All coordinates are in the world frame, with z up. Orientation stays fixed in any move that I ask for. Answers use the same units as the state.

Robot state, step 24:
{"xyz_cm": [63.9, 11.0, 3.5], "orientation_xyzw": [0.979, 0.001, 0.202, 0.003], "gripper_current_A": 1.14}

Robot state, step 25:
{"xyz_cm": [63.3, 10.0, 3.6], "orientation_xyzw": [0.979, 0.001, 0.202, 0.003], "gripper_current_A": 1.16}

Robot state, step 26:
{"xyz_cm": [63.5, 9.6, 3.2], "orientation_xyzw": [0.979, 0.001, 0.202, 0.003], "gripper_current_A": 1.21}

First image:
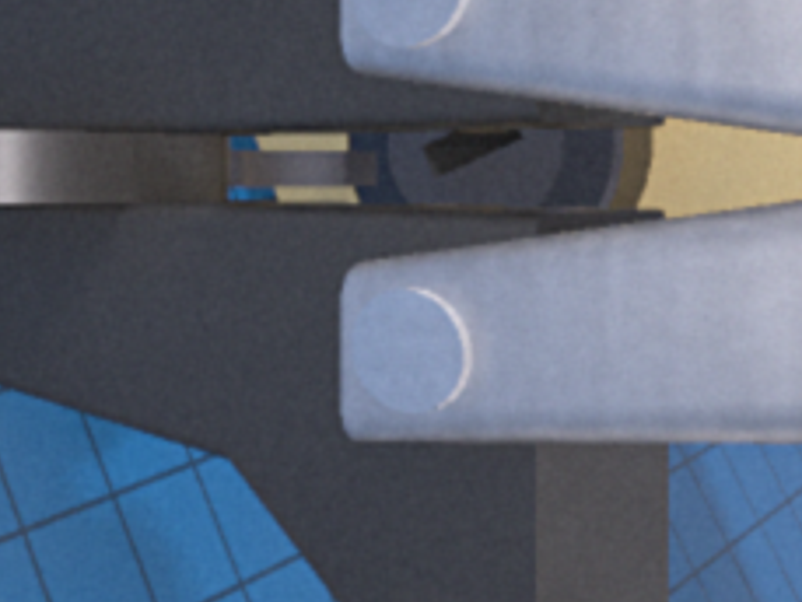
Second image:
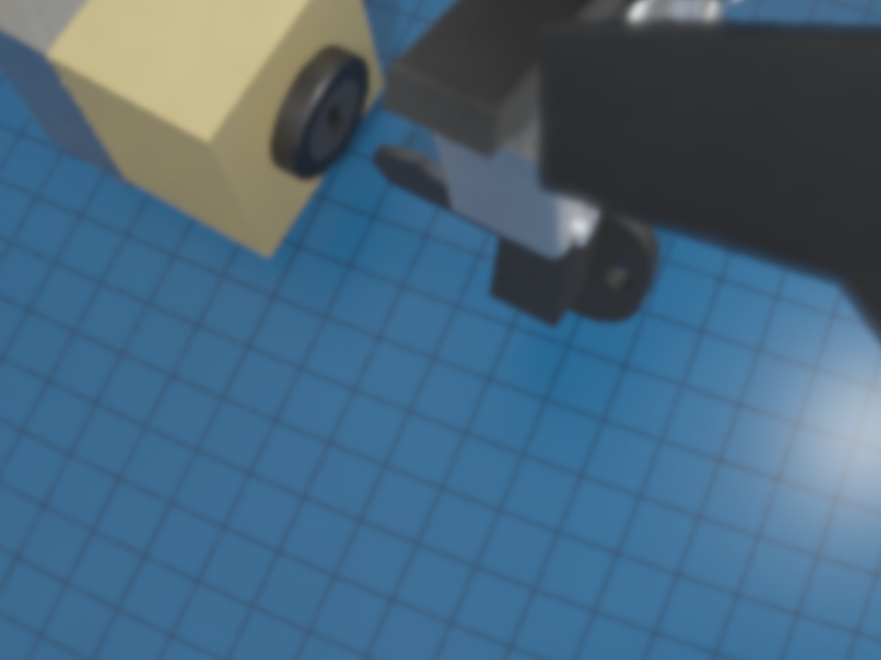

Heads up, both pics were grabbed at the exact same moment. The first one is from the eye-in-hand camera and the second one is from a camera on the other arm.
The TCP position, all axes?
[63.5, 9.6, 3.2]
